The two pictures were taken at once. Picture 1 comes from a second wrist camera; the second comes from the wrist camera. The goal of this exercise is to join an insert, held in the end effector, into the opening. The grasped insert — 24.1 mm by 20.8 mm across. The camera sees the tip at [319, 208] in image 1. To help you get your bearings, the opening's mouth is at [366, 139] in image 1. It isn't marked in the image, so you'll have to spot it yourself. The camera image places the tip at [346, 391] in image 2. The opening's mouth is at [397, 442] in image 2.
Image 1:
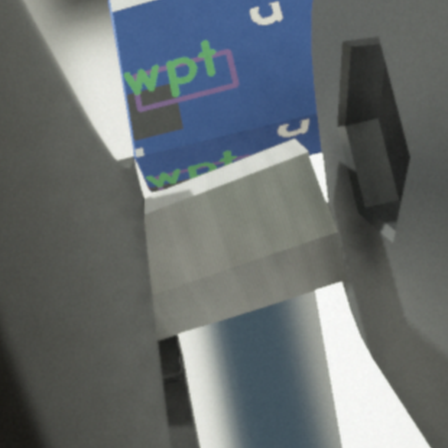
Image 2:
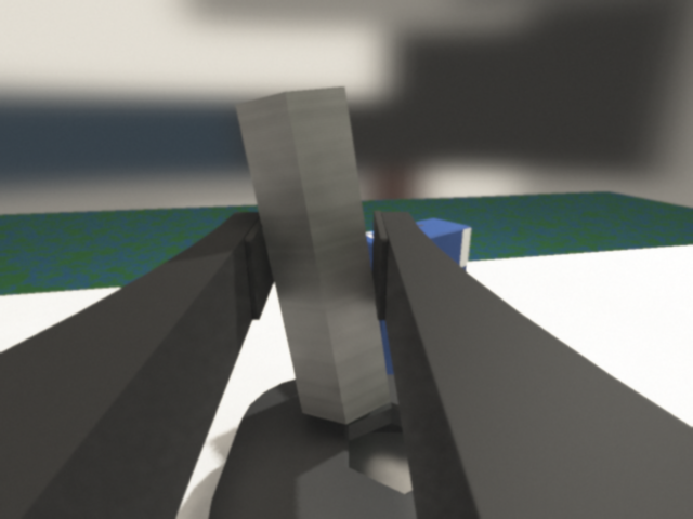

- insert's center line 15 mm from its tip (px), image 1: [228, 240]
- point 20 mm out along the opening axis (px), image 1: [209, 175]
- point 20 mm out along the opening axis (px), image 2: [401, 364]
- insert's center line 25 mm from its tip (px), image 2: [329, 298]
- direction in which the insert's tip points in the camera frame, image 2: [0.15, 0.95, 0.28]
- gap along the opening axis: 4.1 mm
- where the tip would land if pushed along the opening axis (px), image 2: [346, 405]
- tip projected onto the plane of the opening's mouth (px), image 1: [347, 202]
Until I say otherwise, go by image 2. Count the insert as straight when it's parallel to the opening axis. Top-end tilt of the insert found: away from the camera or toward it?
The top end is tilted 2° away from the camera.
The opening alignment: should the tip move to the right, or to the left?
right
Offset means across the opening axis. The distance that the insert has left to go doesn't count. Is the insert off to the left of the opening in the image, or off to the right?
It's off to the left.
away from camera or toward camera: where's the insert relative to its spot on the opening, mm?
away from camera, 11.4 mm
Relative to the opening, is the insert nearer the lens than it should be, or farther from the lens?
Farther
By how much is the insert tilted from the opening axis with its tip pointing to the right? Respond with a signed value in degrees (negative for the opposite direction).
9
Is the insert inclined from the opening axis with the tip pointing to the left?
no
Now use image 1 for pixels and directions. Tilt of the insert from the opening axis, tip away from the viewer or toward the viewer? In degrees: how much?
5° toward
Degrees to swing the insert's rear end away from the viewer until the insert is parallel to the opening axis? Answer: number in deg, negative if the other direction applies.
-5
